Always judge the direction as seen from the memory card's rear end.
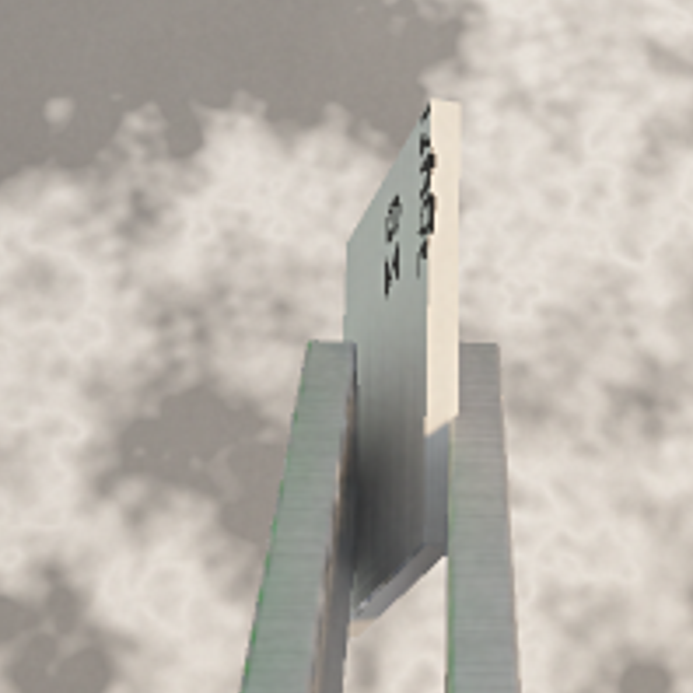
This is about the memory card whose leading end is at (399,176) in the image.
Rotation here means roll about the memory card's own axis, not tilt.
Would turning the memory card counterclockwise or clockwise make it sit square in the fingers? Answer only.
Counterclockwise

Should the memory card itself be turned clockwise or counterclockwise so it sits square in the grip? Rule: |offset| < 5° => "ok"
Counterclockwise
